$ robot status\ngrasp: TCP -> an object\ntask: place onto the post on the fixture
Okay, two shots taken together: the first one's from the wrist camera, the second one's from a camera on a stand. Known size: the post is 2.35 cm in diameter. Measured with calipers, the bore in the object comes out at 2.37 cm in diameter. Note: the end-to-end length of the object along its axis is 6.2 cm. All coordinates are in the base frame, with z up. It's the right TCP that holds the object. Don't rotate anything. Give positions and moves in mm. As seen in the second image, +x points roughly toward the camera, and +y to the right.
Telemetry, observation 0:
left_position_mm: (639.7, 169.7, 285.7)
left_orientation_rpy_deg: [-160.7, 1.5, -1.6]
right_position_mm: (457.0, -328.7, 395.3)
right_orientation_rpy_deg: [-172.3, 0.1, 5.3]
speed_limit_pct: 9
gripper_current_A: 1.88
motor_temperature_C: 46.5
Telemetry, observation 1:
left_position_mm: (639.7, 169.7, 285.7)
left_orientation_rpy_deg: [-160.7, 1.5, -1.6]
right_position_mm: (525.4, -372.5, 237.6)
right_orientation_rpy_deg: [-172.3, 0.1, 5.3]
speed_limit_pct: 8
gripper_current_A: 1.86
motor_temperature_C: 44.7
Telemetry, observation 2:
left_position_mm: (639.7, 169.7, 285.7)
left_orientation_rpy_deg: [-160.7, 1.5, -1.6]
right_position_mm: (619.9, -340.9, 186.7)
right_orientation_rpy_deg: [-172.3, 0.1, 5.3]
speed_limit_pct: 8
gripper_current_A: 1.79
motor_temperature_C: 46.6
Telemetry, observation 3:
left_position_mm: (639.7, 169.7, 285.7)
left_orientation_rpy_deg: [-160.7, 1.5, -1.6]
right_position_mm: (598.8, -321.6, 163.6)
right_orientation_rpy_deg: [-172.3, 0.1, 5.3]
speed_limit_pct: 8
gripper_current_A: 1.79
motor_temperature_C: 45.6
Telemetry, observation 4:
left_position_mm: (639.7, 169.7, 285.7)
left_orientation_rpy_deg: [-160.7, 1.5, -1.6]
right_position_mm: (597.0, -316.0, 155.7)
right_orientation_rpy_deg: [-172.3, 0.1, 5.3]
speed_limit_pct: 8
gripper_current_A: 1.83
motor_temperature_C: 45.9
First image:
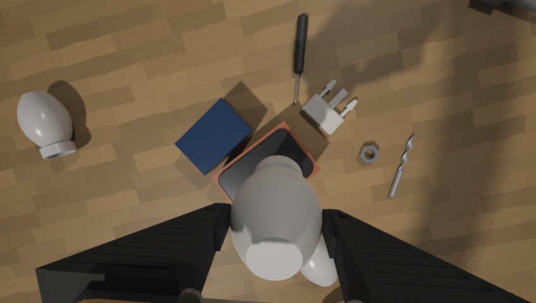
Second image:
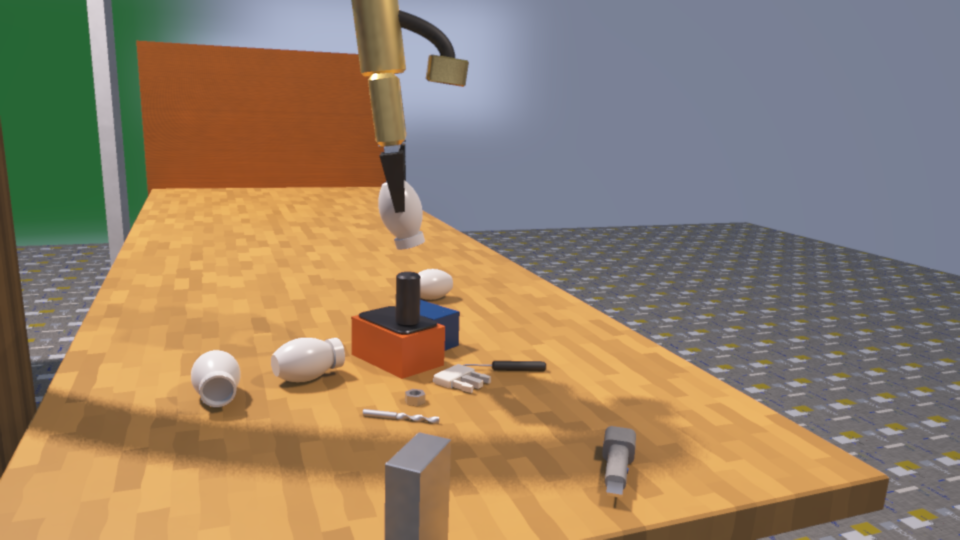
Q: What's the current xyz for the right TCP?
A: (597.0, -316.0, 155.7)
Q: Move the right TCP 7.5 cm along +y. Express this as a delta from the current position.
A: (0.0, 75.0, 0.0)
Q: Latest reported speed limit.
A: 8%
